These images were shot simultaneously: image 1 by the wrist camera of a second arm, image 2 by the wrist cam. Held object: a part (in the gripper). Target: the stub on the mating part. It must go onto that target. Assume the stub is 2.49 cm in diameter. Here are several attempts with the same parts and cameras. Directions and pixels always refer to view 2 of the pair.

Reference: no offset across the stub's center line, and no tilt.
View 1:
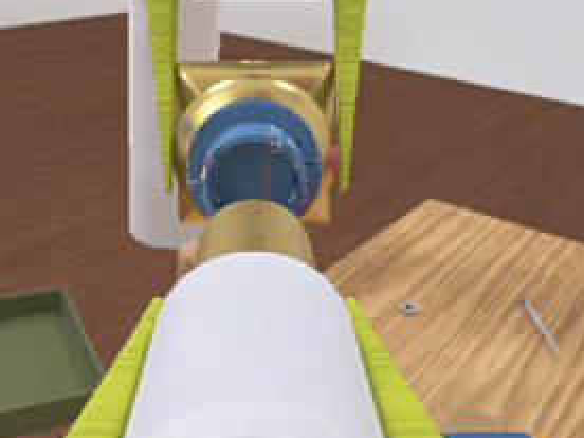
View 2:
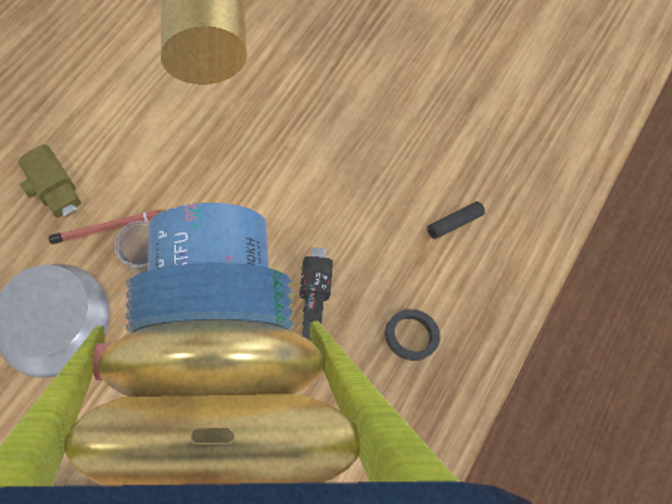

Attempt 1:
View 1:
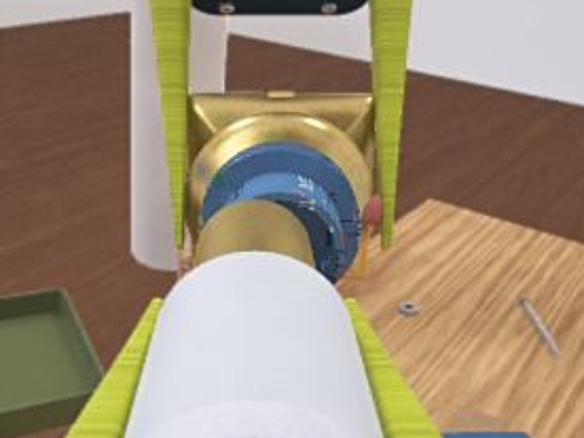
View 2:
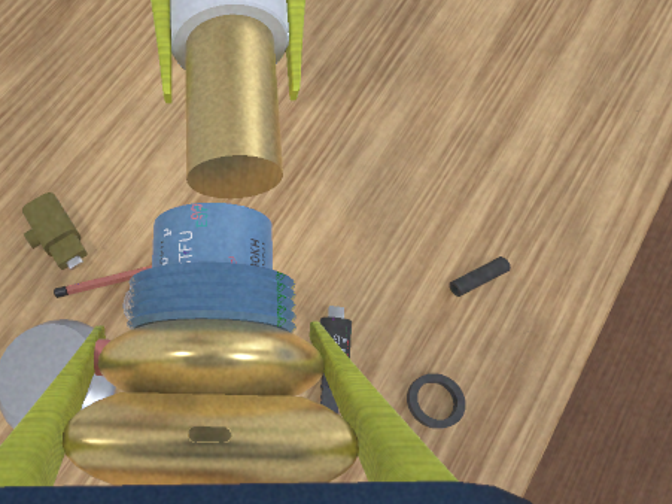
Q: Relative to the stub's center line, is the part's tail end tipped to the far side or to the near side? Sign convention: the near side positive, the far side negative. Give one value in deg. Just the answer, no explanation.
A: +0.5

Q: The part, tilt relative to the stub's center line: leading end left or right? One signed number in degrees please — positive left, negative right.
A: -2.1

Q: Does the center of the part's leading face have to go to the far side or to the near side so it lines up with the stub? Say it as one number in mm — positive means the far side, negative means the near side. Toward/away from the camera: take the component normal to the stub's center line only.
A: -4.2
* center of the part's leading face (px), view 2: x=212, y=226

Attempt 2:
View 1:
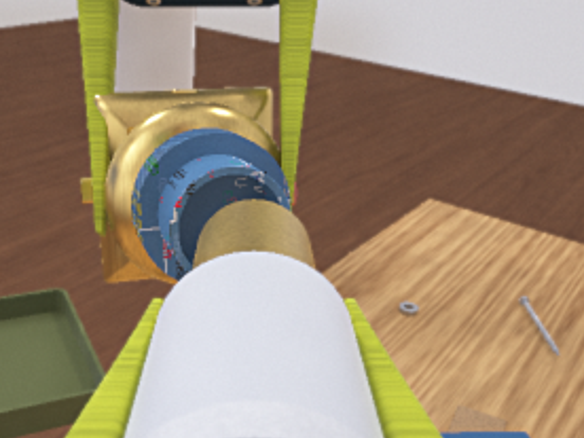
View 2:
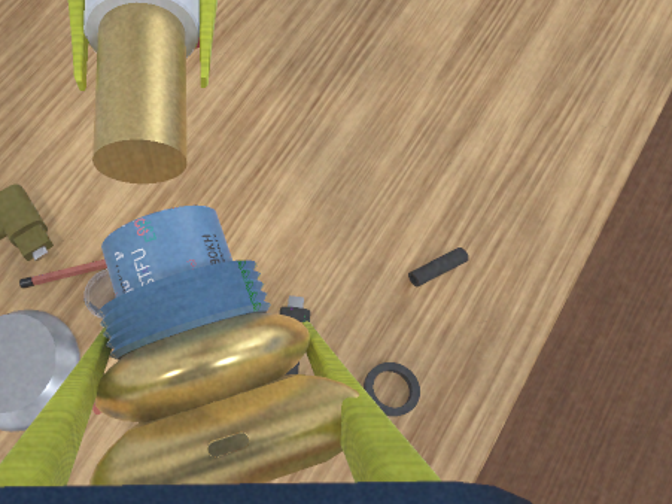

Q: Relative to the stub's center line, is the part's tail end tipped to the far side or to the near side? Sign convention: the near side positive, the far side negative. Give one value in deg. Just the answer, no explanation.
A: -2.1

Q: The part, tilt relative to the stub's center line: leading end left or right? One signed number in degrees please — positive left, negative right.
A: +17.1

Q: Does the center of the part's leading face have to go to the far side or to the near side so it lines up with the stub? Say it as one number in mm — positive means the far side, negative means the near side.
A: -0.1
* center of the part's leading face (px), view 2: x=159, y=231

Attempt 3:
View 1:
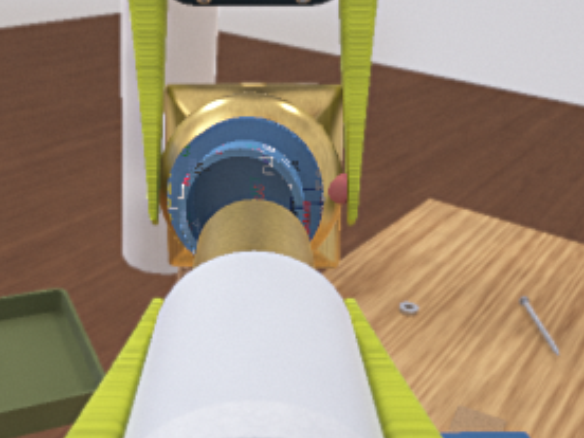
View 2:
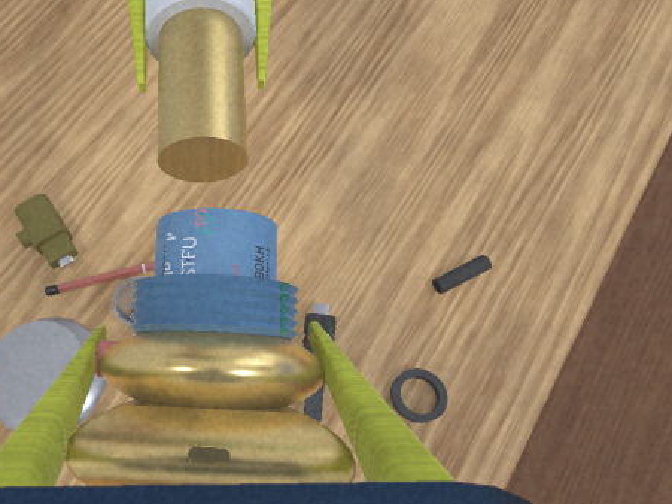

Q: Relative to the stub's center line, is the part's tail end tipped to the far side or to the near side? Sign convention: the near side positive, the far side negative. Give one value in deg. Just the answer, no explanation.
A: -6.8

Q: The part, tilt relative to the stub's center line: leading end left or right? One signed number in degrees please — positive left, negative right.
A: -3.5

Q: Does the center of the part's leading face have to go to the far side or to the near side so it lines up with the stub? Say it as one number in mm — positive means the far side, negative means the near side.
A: +3.2
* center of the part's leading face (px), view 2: x=217, y=226

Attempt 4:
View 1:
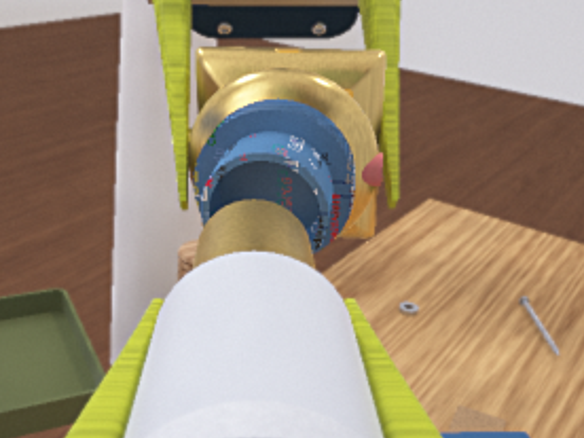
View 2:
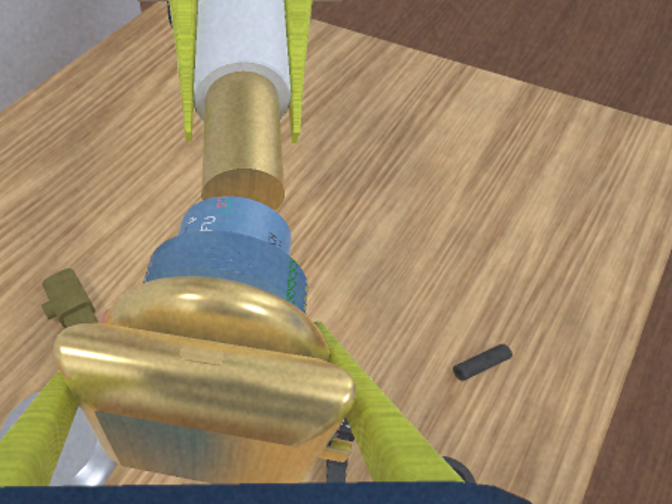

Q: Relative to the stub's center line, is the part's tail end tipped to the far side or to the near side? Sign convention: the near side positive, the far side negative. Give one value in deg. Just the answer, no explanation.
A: +5.4

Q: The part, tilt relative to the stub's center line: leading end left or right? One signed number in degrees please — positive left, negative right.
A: -8.3

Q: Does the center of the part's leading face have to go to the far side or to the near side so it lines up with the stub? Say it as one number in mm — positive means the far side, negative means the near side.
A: +3.9
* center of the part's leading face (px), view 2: x=235, y=234
